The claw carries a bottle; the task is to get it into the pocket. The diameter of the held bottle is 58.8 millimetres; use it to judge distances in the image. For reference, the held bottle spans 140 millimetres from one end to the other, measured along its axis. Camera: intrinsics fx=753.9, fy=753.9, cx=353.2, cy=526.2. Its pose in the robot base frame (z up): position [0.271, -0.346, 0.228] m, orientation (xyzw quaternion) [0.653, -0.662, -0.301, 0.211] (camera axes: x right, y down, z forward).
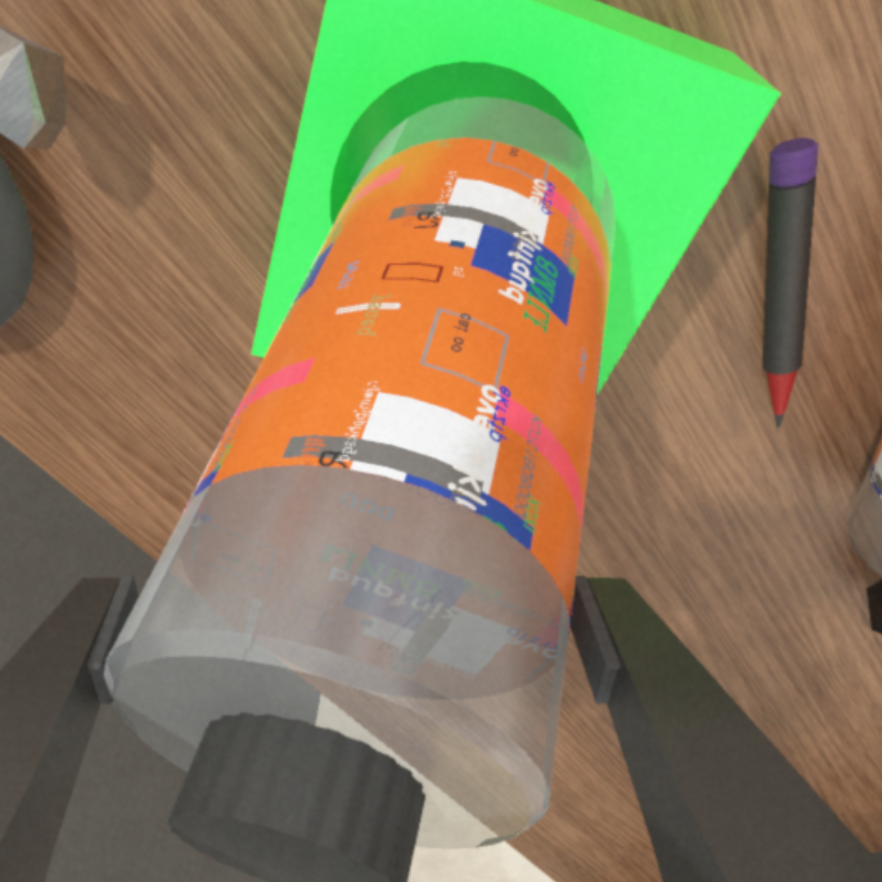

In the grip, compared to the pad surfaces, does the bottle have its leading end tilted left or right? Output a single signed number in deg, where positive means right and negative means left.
+15.3
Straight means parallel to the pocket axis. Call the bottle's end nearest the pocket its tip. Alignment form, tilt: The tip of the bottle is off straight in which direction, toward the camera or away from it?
The tip is off straight by 9.0° toward the camera.
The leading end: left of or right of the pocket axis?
right
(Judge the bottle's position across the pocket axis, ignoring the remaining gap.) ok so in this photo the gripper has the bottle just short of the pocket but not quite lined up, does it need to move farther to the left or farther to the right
farther to the left
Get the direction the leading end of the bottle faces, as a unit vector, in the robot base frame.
[0.16, -0.16, -0.97]
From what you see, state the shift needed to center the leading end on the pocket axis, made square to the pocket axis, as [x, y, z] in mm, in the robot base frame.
[-0.5, 5.0, 0.0]
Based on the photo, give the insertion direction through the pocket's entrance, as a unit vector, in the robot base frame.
[0.00, 0.00, -1.00]
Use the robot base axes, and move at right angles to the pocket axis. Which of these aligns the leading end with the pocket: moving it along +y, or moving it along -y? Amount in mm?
5 mm +y
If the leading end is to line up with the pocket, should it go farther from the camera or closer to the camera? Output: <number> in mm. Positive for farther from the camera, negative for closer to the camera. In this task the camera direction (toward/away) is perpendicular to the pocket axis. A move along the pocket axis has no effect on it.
0
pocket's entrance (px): [458, 211]
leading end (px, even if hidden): [479, 230]
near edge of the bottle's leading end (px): [478, 103]
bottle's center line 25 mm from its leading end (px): [459, 295]
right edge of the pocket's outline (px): [592, 203]
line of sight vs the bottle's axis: 31.4°
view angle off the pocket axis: 19.9°
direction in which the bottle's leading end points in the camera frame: [0.26, -0.77, 0.58]
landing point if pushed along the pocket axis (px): [479, 208]
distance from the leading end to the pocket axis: 5 mm
